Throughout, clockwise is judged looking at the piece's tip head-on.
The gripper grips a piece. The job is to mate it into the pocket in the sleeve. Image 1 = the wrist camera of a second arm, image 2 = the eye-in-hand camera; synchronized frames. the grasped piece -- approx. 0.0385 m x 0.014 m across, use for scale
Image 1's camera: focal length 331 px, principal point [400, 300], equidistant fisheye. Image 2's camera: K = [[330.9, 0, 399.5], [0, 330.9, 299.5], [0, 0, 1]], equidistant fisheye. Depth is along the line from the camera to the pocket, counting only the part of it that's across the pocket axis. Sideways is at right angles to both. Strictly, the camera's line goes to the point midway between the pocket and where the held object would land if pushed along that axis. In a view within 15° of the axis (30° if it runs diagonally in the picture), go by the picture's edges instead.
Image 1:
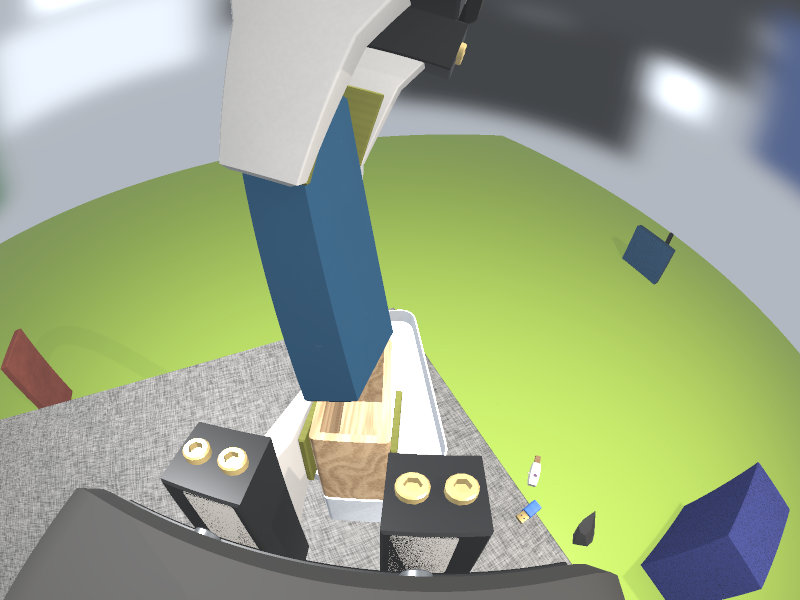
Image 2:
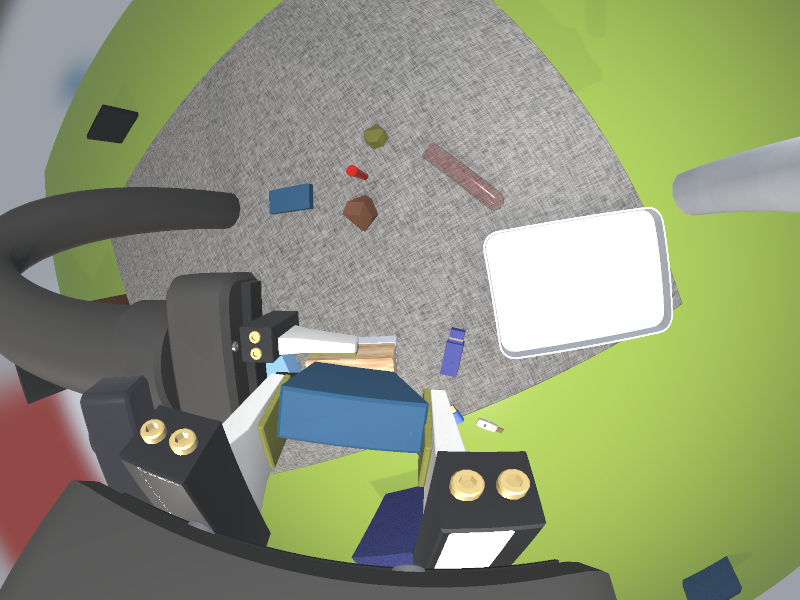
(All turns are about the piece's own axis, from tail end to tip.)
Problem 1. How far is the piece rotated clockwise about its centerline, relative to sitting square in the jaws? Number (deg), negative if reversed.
-3

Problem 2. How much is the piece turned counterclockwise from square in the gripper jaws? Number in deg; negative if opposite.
3
